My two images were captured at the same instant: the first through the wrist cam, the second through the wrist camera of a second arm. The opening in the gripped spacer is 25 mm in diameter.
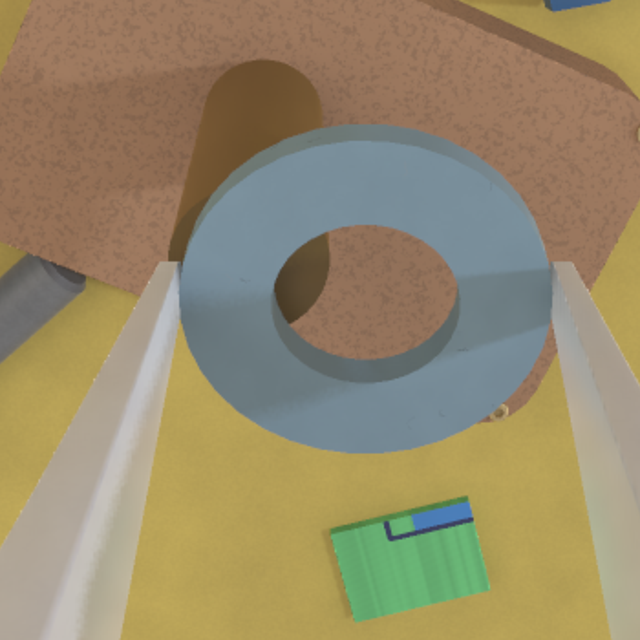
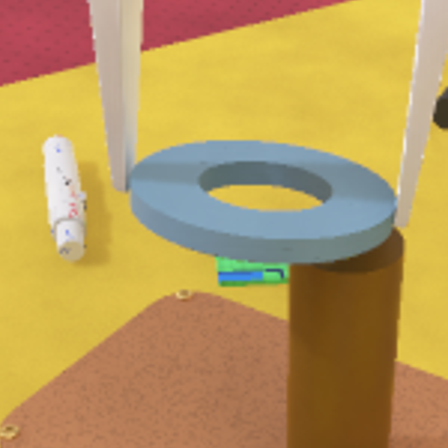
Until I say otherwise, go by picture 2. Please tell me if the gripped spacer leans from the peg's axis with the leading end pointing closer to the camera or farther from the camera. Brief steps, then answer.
If it were straight, the gripped spacer would be seen about 60° from end-on
It's seen about 68° from end-on
Its rear end leans 68 - 60 = 8° farther from the camera, so its leading end points closer to the camera
Answer: closer
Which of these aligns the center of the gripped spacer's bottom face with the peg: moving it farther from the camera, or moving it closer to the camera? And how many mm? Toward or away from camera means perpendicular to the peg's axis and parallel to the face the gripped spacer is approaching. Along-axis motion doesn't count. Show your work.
Picture 2: leading end at (264, 209), peg at (347, 241)
Picture 1: leading end at (365, 284), peg at (249, 261)
Let g be the gap along the axis, d the offset away from picture 2's camera, and s the offset to the right in picture 2
s ≈ -15.7 mm
In picture 2 it looks 5.3 mm out along the axis: 0.85 g + 0.52 d + 0.02 s = 5.3
In picture 1 it looks 1.8 mm out along the axis: 0.44 g + 0.88 d + 0.19 s = 1.8
Solving: g = 4.7 mm, d = 3.1 mm
Answer: closer, 3.1 mm
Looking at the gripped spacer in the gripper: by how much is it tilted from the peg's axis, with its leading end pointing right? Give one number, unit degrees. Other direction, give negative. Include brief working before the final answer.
Leading end at (264, 209)
10 mm back along its center line: (268, 159)
If it were straight, that would be at (264, 161)
The difference has a component of 3.6 px right
At about 5.48 px/mm, that's 3.6 / 5.48 = 0.7 mm
Its rear end leans asin(0.7 / 10) = 4° that way, so its leading end points left
Answer: -4
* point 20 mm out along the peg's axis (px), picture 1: (241, 335)
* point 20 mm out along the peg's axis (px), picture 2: (351, 147)
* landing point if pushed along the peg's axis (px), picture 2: (264, 231)
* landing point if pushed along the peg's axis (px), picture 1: (363, 267)
